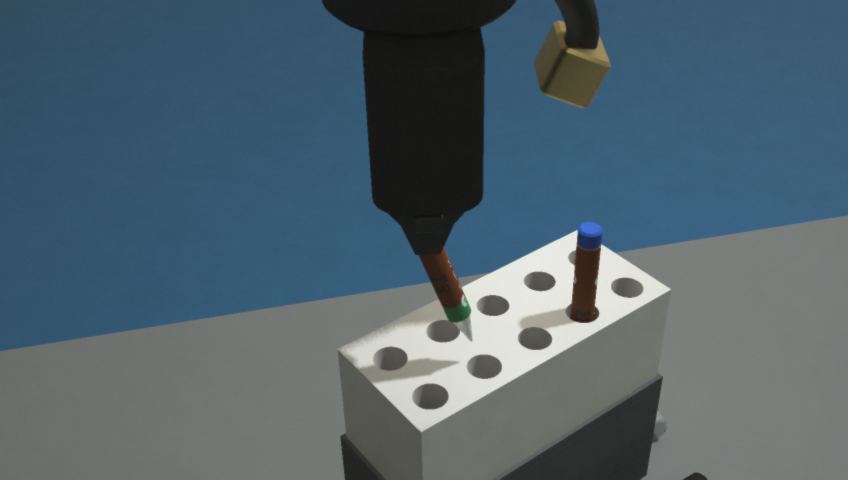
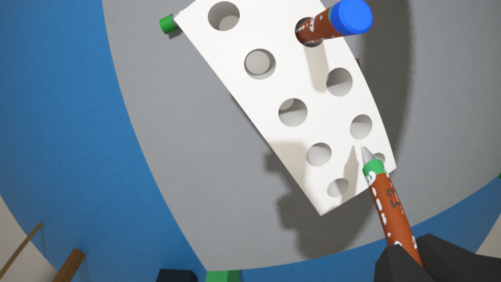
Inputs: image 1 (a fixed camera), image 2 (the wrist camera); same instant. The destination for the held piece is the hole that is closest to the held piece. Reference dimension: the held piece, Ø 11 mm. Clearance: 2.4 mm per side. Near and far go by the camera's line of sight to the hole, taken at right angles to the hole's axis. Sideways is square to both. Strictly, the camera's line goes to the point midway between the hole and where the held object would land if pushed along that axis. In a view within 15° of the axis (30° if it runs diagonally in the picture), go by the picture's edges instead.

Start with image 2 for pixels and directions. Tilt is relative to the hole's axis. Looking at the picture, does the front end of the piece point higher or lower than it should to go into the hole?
higher

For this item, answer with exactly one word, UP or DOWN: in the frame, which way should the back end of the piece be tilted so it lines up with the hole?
UP

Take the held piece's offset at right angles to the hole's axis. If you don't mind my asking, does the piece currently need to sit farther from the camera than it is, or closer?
farther

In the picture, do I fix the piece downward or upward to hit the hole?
Fix it upward in the picture.

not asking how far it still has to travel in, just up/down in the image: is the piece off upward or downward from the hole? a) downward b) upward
a
